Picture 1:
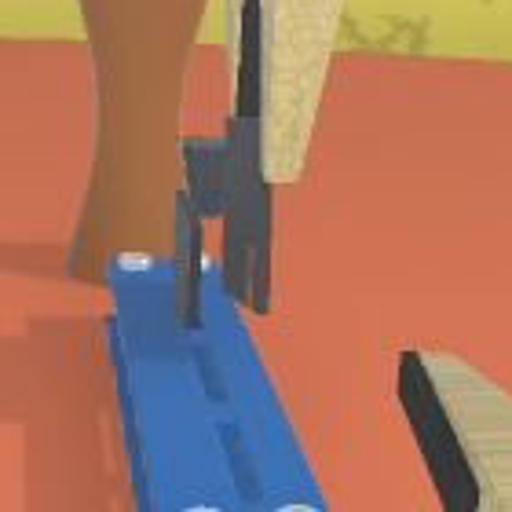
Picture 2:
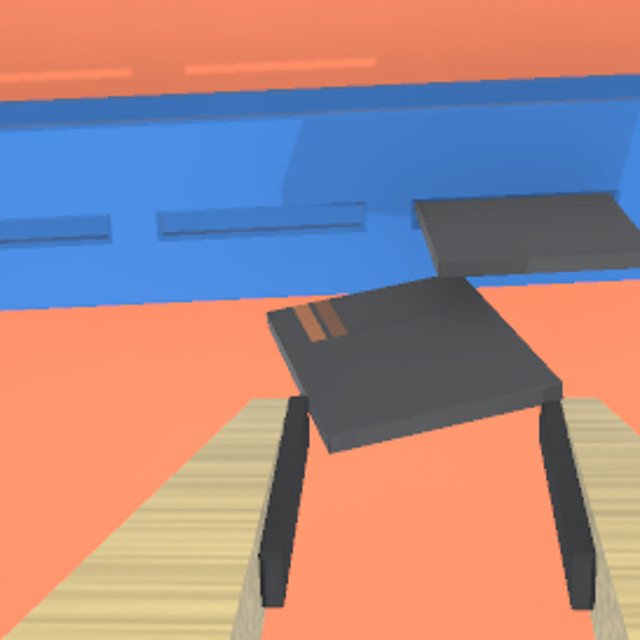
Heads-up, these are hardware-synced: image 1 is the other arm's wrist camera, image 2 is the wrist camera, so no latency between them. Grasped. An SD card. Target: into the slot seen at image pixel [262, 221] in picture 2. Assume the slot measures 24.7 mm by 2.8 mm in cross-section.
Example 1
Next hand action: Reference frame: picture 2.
Swing the SD card's rear end 11° left, pivoting on its leading end. Twist it 5° clockwise, as seen from its rear end. Shift the SD card 11.5 mm left and 8.3 mm to the near side. Then push it straight in.

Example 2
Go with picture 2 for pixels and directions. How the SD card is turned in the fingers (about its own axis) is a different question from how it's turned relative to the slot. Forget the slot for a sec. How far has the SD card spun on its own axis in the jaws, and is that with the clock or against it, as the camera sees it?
5 degrees against the clock

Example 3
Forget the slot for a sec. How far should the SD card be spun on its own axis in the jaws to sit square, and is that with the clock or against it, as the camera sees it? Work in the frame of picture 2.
5 degrees with the clock
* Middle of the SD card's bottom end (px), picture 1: [243, 302]
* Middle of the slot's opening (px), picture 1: [206, 369]
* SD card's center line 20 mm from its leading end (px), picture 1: [246, 188]
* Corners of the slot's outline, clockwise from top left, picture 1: [189, 341], [204, 341], [226, 401], [208, 401]
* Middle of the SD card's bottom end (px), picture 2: [364, 298]
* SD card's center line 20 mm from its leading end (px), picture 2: [412, 367]
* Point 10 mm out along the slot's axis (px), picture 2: [261, 249]
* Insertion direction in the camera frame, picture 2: [-0.05, -0.34, 0.94]
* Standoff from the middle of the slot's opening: 7.6 mm
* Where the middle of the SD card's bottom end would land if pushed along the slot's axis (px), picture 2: [360, 275]
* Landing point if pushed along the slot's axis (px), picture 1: [240, 342]
